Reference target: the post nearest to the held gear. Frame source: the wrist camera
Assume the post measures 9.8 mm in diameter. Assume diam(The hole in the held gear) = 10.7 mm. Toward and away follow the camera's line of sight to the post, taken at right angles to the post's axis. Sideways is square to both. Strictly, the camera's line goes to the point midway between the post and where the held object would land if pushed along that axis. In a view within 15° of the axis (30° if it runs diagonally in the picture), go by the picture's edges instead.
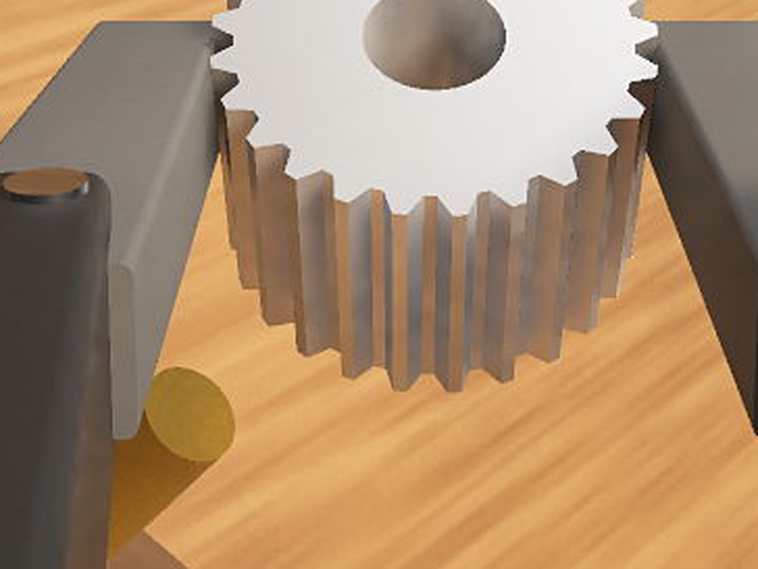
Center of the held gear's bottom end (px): x=431, y=217
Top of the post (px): x=190, y=413
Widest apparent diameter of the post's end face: 104 px
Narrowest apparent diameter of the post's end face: 79 px
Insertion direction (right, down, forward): [-0.56, 0.62, 0.55]
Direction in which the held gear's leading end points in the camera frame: [0.00, 0.71, 0.70]
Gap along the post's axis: 40 mm
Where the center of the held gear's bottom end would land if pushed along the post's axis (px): x=189, y=448
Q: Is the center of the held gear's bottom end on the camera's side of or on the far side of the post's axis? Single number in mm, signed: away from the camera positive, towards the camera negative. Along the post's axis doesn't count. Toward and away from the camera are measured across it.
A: -3
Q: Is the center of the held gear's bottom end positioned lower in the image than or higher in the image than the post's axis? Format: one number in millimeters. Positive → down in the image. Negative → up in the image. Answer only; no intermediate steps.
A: 2
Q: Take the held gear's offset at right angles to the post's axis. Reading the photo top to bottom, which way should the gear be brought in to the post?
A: Toward the top
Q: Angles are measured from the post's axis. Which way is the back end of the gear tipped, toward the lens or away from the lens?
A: Toward the lens
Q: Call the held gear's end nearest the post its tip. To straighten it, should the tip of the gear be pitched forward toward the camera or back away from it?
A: The tip should be pitched forward toward the camera.
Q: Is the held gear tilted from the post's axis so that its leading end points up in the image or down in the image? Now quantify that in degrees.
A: Down, 26°
